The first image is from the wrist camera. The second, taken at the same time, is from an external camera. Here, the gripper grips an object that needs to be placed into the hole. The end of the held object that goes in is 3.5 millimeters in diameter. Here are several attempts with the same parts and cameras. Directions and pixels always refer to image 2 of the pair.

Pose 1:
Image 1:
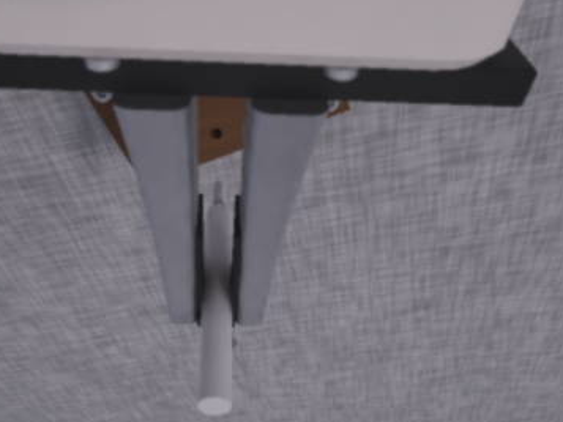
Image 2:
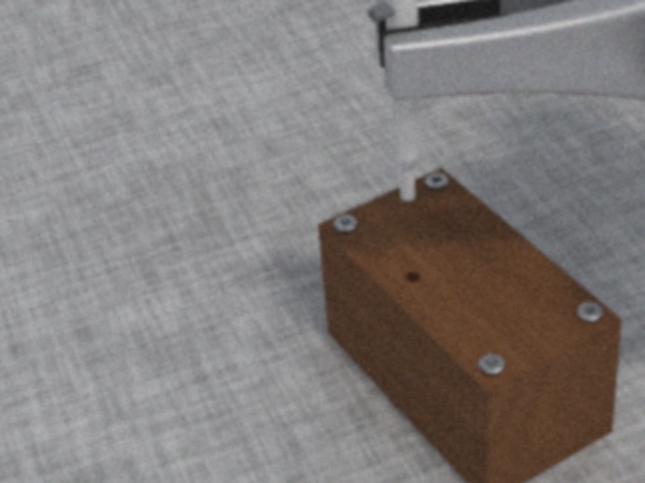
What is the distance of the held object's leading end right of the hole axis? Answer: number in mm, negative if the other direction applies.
-0.3
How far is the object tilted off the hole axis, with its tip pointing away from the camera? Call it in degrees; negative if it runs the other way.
0
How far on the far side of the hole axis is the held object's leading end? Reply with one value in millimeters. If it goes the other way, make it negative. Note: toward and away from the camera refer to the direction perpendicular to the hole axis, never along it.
-1.5

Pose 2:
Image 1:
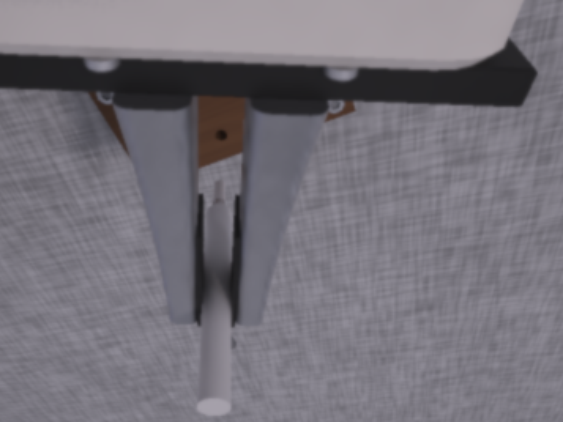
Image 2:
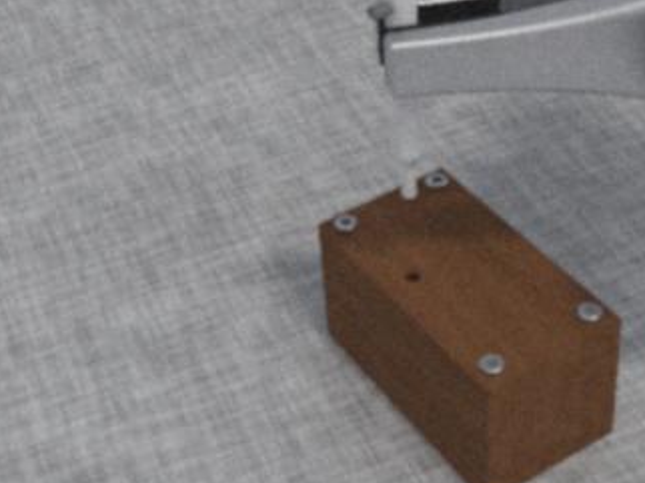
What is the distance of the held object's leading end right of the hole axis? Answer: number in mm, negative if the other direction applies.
0.0
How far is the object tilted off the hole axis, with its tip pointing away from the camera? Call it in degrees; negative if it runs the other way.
0
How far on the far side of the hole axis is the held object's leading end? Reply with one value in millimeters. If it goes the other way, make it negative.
0.0

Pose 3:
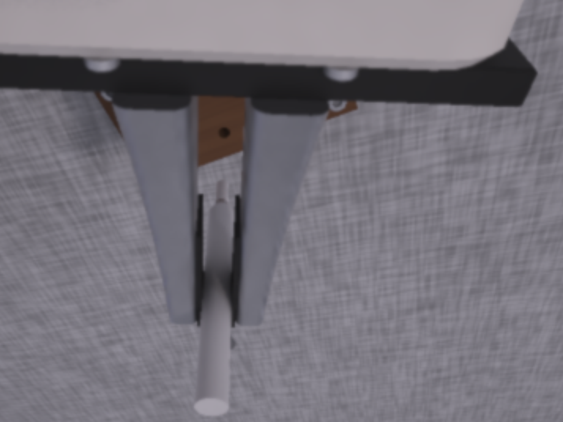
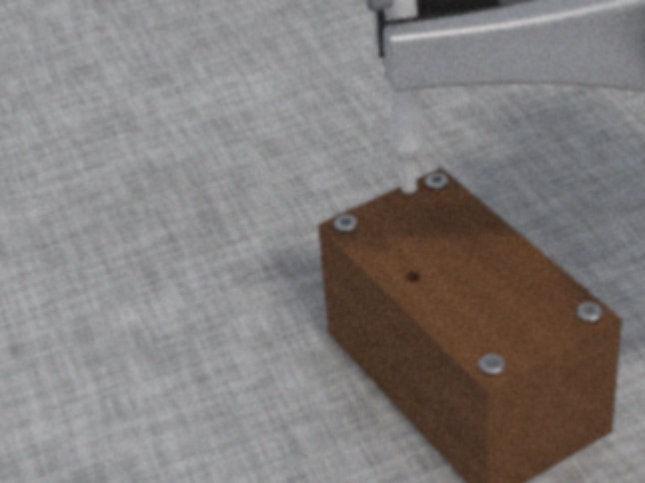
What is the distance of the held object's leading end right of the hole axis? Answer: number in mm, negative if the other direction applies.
0.0
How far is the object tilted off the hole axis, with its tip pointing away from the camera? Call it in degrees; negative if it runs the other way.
-1
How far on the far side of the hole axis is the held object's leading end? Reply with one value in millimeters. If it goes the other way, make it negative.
0.1

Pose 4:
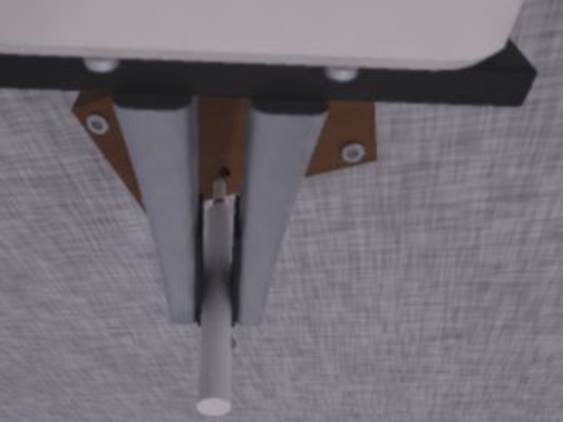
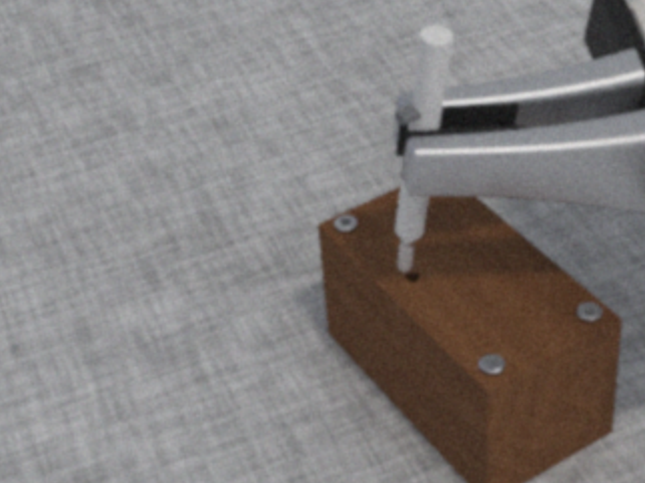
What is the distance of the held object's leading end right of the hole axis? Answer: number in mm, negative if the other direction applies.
-2.0
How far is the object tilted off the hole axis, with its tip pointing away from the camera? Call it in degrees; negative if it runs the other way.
6
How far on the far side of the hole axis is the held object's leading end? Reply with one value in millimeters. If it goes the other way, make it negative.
0.5

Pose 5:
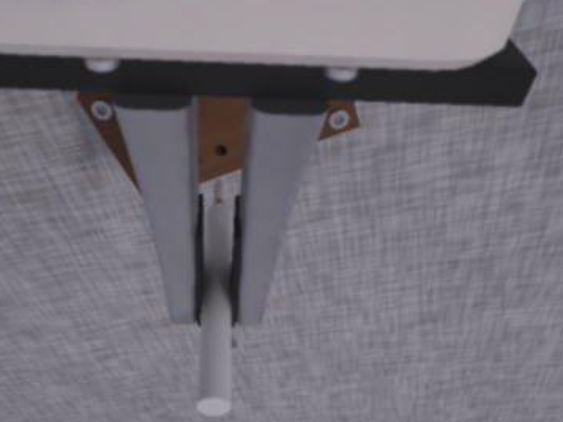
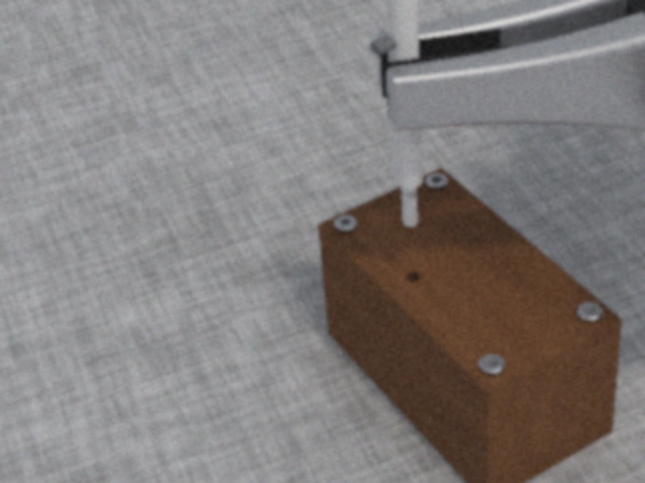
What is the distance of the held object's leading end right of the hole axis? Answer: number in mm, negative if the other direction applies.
0.0
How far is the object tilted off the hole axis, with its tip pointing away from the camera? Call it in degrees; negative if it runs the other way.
0
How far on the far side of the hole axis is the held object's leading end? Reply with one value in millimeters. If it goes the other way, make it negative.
0.0

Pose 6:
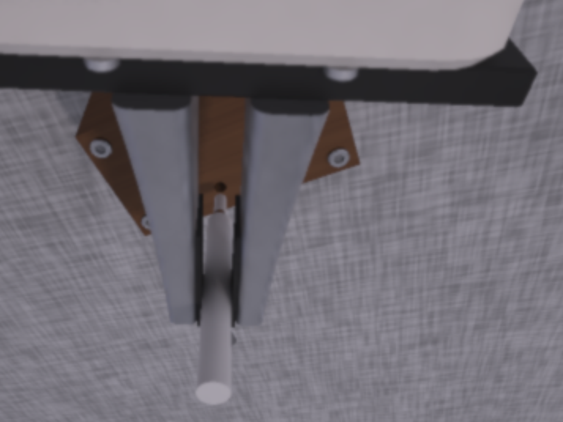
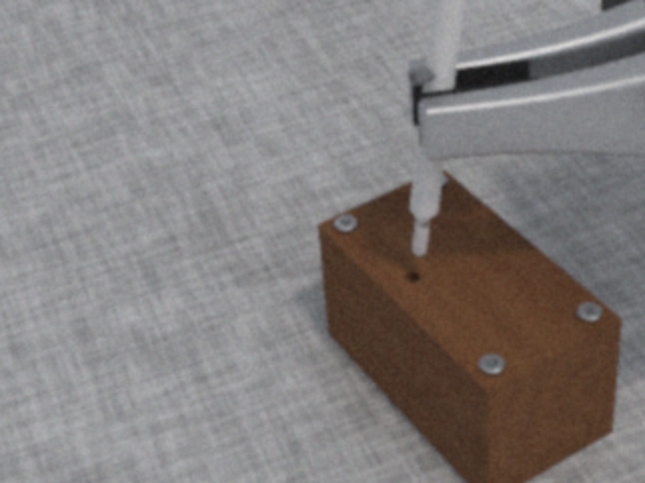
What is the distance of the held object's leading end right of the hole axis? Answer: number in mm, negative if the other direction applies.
1.9
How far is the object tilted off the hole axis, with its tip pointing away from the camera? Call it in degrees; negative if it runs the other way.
-1
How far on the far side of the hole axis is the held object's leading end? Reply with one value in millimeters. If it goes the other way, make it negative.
0.2
